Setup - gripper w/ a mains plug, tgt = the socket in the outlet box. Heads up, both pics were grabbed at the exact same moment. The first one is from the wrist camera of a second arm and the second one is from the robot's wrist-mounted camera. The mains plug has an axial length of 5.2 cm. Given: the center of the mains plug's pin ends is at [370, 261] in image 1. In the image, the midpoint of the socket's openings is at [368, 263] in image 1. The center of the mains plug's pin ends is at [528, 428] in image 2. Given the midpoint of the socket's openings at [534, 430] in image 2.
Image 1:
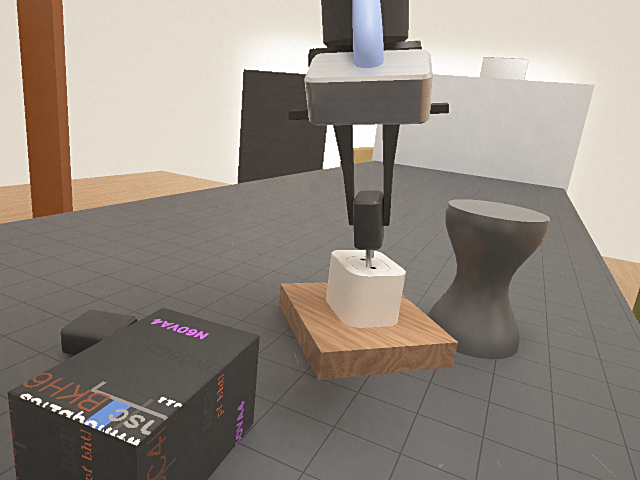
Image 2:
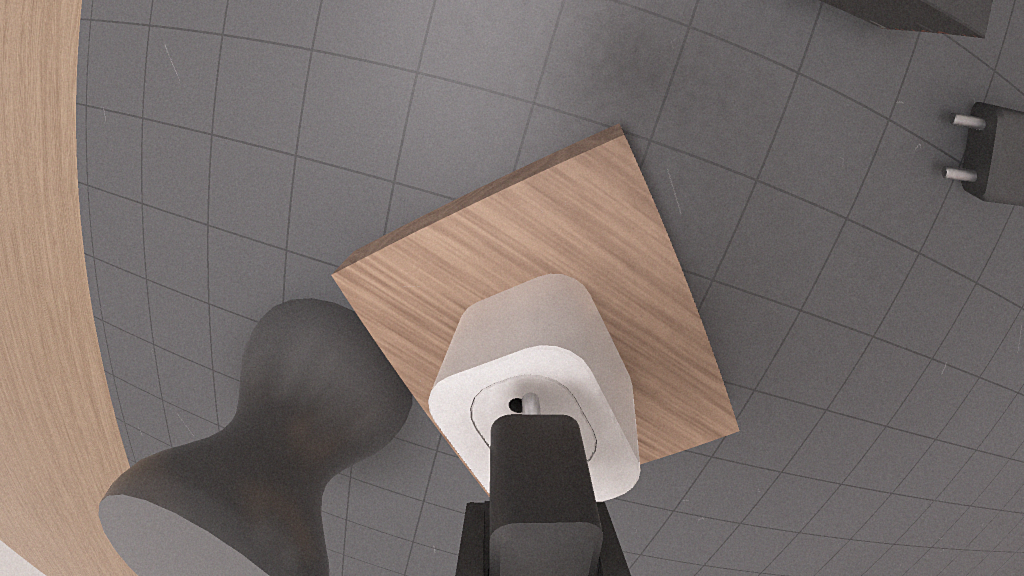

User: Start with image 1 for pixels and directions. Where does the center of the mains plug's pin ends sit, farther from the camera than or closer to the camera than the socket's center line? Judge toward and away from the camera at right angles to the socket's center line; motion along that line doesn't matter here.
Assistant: closer

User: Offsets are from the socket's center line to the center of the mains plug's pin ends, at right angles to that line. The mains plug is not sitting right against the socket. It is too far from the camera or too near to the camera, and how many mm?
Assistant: Too near to the camera, by 3.0 mm.

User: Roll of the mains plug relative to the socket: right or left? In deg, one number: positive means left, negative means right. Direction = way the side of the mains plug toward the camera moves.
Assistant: 29

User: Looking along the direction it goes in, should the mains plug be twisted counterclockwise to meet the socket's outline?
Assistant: Yes.

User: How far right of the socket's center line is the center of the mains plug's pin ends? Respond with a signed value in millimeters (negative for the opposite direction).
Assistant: 1.3

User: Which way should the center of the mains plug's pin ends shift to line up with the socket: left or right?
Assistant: left

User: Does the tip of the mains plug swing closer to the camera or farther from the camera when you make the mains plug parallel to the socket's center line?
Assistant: closer

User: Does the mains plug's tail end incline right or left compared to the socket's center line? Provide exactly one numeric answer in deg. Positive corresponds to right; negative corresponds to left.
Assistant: -9

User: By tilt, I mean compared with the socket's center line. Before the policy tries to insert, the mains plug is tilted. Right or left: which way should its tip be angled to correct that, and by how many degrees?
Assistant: Left, 9 degrees

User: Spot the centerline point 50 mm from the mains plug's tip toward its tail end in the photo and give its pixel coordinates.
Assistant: [368, 197]

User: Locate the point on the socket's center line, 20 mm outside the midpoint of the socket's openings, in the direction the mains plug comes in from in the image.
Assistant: [371, 238]

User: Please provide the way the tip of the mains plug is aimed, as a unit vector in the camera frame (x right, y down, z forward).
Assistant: [0.06, 0.94, 0.33]

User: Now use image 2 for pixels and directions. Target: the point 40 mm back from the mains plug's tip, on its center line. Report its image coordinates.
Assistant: [538, 543]

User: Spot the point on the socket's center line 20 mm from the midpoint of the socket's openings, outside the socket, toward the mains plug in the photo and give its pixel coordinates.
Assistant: [526, 485]

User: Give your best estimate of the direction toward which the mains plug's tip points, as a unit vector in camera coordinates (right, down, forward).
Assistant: [-0.03, -0.37, 0.93]

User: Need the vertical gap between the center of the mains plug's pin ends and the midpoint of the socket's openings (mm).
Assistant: 2.6 mm

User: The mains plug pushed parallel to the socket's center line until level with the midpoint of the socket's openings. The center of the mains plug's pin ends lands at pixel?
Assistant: [529, 422]

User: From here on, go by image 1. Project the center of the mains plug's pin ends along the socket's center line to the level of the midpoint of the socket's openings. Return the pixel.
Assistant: [369, 265]
